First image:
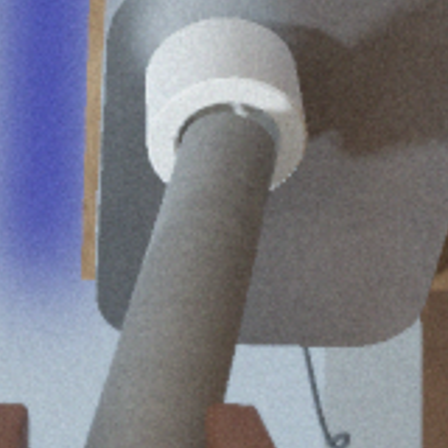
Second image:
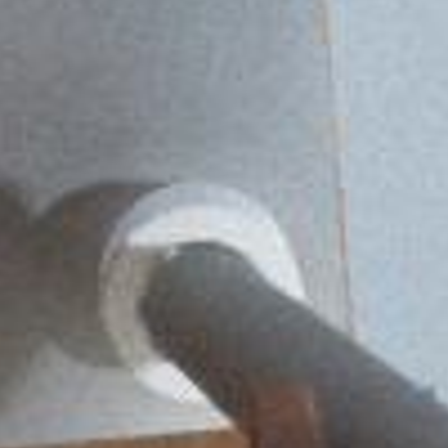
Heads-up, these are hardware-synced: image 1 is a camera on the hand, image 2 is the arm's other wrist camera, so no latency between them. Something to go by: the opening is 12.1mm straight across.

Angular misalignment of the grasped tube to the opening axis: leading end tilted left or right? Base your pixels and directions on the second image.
Left

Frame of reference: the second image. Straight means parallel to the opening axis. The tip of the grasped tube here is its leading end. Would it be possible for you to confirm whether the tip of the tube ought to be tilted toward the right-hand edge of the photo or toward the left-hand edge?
It ought to be tilted toward the right-hand edge.
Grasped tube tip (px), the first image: (228, 152)
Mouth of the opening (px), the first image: (227, 144)
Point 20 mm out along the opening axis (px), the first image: (239, 259)
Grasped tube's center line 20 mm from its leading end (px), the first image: (200, 260)
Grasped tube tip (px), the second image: (201, 307)
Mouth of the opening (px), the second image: (201, 304)
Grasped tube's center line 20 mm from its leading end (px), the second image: (266, 361)
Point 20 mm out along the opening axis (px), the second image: (213, 356)
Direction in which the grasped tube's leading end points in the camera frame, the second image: [-0.24, -0.10, 0.96]
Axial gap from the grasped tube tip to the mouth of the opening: 1.5 mm
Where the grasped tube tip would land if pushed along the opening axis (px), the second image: (201, 304)
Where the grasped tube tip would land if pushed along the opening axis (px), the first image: (227, 144)

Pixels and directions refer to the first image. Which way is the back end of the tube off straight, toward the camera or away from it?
Toward the camera, by 4°.

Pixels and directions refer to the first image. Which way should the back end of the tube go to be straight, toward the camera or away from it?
Away from the camera, by 4°.
